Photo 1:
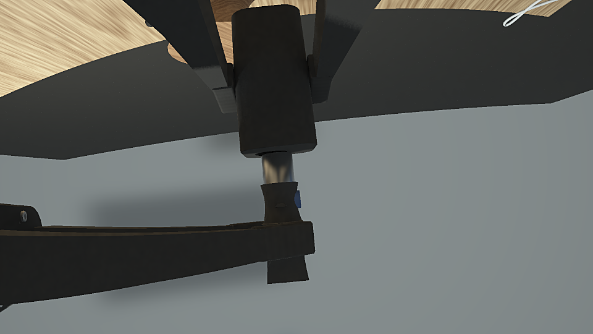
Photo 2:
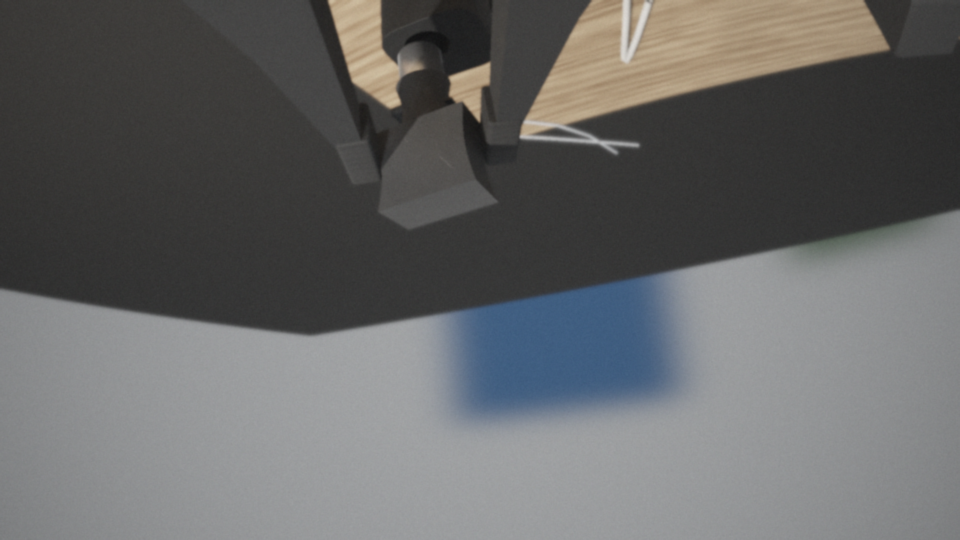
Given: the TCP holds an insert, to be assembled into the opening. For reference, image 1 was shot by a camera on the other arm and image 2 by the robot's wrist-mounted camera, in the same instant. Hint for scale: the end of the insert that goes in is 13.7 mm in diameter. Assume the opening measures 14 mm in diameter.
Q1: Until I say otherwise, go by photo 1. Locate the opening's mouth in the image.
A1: [271, 153]
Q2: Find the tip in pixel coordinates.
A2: [276, 154]
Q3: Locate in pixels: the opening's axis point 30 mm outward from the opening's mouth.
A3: [278, 223]
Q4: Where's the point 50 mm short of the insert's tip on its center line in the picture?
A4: [287, 268]
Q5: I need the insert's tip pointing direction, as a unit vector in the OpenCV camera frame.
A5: [-0.09, -0.99, 0.11]
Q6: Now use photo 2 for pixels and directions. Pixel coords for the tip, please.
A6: [419, 54]
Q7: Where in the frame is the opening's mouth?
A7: [426, 45]
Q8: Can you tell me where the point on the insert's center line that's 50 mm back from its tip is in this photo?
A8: [437, 196]
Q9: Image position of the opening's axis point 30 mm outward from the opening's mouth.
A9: [434, 127]
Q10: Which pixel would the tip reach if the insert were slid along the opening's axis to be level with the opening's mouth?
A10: [419, 53]
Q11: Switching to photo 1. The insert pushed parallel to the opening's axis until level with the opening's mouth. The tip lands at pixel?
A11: [276, 153]
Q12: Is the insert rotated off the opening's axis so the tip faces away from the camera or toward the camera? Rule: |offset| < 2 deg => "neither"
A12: Away
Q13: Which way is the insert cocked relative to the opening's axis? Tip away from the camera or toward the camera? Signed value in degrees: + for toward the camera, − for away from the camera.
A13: -2
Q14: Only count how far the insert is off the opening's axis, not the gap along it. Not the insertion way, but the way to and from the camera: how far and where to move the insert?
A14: 3.8 mm closer to the camera
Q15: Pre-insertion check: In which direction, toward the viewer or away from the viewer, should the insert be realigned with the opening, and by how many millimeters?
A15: Toward the viewer, 3.8 mm
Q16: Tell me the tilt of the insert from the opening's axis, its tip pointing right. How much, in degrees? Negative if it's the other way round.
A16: 1
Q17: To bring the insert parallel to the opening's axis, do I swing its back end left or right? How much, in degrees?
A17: Right, 1 deg
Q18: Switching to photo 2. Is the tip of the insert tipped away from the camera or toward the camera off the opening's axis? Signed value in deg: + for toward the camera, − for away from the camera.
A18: -2
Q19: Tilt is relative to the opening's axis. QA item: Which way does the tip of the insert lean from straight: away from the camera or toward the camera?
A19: The tip leans 2° away from the camera.
